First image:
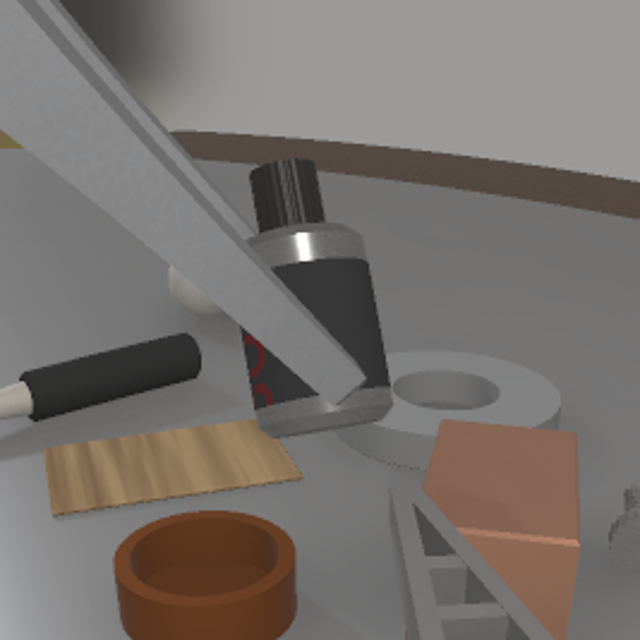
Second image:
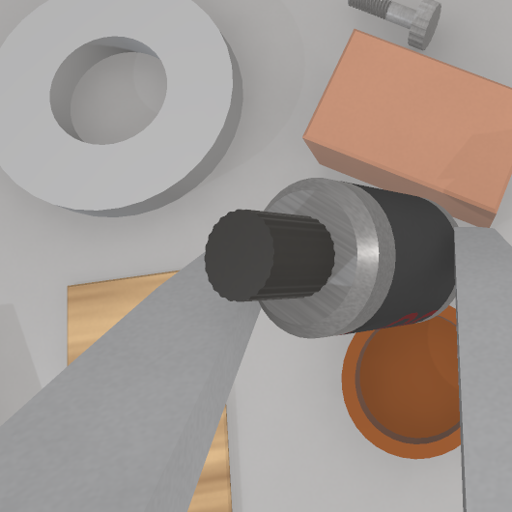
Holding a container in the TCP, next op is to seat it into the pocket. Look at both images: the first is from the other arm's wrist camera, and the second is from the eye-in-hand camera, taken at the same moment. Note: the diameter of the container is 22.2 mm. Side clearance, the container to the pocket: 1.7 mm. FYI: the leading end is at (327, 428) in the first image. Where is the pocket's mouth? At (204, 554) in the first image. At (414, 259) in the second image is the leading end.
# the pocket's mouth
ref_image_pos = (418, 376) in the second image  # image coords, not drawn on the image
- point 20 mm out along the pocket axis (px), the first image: (196, 446)
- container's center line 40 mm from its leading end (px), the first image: (285, 191)
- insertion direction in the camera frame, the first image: [0.01, 0.86, 0.50]
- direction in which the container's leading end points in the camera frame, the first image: [0.17, 0.98, 0.07]
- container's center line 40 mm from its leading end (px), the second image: (259, 255)
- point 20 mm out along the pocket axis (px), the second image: (415, 382)
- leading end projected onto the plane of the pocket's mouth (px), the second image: (417, 271)
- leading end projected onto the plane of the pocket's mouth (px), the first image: (327, 542)
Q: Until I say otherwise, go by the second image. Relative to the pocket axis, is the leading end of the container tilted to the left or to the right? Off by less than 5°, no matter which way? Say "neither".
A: right
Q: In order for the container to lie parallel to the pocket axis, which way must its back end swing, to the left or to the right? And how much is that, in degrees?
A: right, 27°
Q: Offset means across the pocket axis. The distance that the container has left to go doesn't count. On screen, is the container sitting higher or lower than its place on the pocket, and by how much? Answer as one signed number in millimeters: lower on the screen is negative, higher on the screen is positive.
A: +21.1 mm
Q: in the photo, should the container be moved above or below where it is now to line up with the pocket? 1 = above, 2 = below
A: 2
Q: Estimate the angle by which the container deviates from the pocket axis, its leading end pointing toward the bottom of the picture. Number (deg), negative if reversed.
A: -5
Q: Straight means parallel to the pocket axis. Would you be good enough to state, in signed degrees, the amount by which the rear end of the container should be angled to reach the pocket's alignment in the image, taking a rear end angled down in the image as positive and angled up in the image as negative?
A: -5°
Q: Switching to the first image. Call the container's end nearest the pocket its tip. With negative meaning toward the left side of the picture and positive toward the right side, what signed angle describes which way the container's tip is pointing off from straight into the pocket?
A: +8°
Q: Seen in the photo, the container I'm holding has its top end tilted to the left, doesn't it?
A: Yes
